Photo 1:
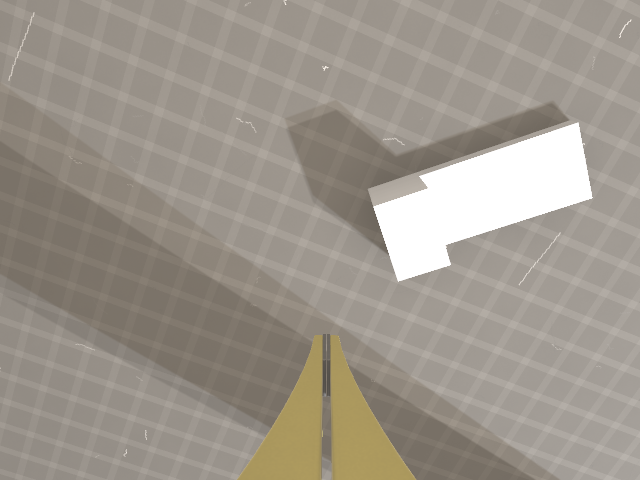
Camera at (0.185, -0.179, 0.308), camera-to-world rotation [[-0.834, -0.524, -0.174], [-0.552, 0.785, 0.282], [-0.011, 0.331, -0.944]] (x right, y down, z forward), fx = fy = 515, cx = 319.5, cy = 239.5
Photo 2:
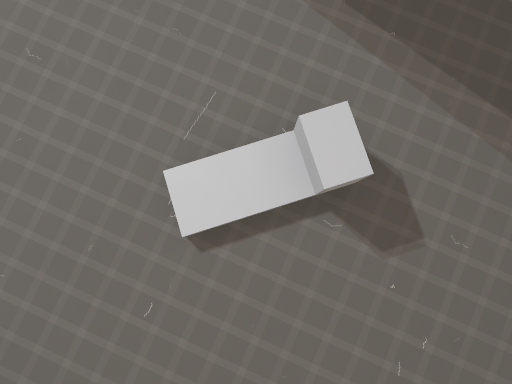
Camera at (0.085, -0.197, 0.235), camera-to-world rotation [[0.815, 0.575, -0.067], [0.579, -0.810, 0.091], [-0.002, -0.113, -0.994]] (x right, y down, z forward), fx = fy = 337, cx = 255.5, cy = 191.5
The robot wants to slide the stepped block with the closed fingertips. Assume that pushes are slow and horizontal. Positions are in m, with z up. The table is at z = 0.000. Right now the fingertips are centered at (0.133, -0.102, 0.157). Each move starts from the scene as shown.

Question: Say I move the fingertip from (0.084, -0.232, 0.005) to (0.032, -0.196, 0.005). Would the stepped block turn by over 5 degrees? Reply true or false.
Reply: true

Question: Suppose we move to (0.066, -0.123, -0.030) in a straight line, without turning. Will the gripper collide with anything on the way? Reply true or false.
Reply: true

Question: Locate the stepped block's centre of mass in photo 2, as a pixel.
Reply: (287, 166)

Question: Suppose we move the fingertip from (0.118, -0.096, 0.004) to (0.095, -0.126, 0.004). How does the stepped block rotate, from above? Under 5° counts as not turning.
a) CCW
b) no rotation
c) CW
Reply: b

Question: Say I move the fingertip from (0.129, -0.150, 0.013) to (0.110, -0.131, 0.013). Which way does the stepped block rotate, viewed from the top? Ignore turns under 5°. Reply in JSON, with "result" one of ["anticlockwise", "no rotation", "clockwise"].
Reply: {"result": "anticlockwise"}

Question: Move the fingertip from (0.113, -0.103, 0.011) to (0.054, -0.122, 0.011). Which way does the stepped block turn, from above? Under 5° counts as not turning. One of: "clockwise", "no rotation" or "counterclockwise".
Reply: counterclockwise

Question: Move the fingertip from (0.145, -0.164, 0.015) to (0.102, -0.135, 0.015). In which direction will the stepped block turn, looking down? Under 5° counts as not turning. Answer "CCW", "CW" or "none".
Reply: CCW

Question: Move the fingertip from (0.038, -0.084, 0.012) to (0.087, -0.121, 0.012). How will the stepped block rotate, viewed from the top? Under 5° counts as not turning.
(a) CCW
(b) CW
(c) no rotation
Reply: b

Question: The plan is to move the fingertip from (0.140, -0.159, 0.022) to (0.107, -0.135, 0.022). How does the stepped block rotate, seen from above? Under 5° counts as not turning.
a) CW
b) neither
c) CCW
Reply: c

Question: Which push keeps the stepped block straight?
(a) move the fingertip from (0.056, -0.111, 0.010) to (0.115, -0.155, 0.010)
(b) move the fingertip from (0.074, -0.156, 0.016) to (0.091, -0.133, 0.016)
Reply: (b)
